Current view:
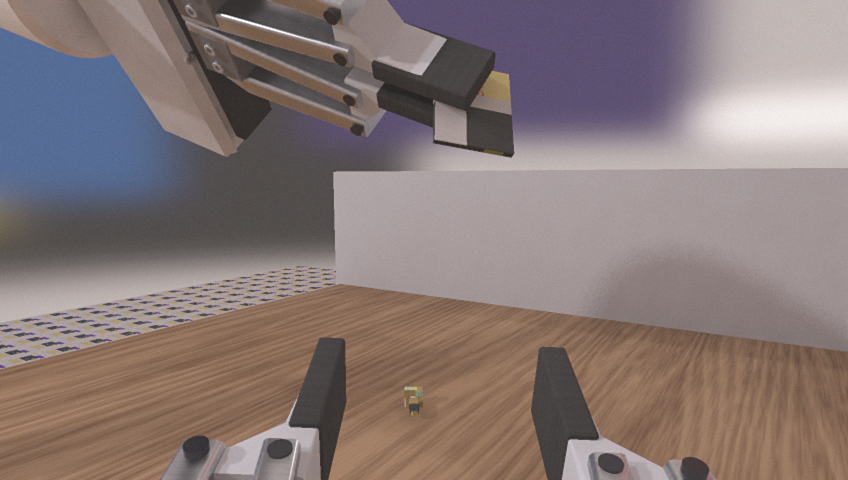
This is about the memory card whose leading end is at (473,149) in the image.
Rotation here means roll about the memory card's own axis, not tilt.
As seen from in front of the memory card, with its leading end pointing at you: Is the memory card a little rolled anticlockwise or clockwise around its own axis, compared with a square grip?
Clockwise

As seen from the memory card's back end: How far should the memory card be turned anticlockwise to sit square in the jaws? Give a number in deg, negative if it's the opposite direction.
-17
